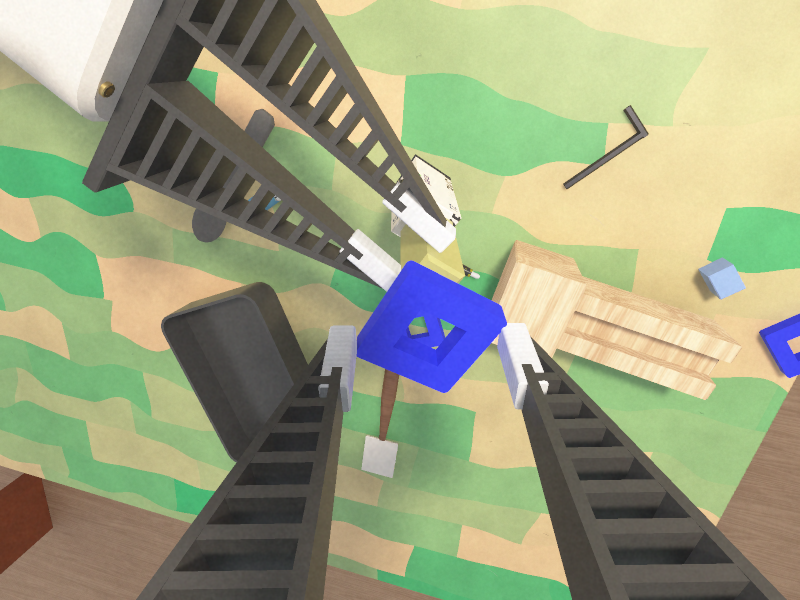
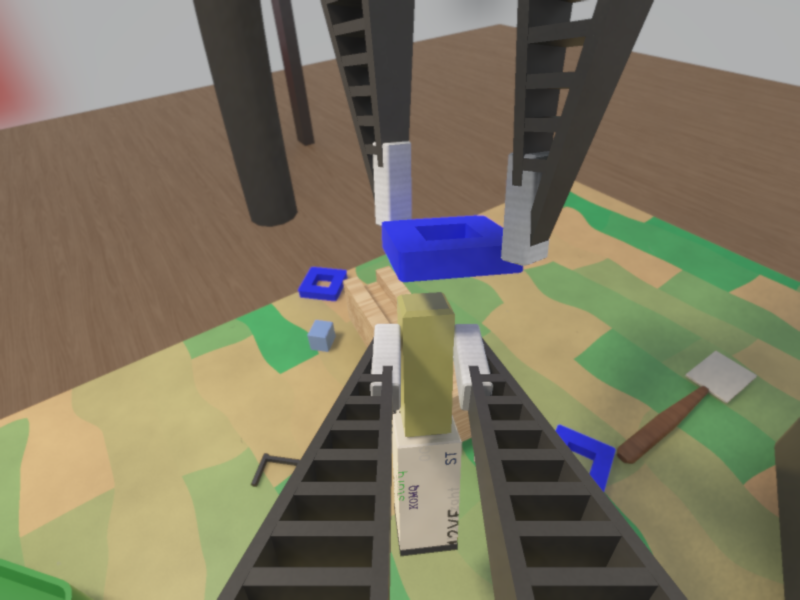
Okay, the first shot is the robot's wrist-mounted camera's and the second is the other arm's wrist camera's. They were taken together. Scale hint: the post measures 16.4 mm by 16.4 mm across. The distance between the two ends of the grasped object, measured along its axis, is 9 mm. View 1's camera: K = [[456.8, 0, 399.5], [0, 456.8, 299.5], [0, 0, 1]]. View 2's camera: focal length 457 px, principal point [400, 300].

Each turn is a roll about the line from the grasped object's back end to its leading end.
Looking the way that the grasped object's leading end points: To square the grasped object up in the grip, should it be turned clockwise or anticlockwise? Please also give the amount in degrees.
anticlockwise, 30.7°
